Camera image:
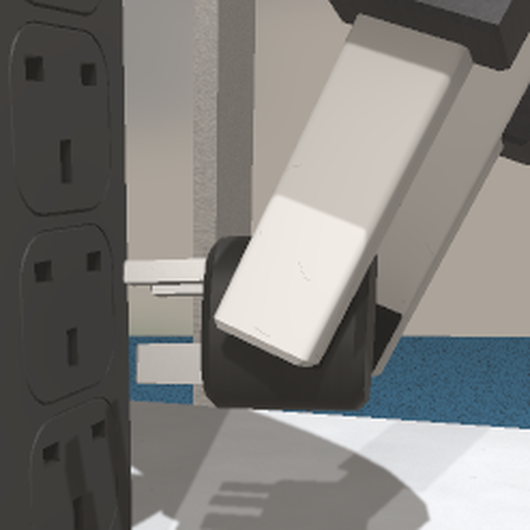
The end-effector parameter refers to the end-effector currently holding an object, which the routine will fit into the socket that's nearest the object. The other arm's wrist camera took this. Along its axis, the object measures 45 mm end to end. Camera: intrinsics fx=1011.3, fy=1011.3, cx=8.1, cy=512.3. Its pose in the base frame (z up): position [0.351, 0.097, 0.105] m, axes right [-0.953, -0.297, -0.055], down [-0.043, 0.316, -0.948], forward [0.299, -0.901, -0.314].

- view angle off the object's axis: 76°
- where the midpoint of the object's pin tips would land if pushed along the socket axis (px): x=71, y=325
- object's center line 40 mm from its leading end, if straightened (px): x=335, y=333
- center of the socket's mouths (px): x=71, y=313
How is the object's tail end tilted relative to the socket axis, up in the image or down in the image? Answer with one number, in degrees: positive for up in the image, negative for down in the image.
+2
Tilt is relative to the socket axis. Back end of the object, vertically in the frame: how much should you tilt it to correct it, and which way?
2°, down
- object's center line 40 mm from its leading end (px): x=342, y=325
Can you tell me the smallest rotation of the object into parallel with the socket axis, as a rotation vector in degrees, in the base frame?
[0, 0, -11]
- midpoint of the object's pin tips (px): x=139, y=327
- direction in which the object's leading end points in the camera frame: [-0.93, -0.06, 0.36]
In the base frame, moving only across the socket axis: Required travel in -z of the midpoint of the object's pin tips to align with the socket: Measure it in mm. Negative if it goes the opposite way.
-3
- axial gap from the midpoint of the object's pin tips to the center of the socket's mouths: 16 mm
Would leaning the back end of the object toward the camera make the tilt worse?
No
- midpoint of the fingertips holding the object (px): x=304, y=355
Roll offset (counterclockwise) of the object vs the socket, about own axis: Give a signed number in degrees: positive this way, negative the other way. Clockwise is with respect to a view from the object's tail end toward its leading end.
-12
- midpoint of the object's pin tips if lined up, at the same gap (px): x=139, y=314
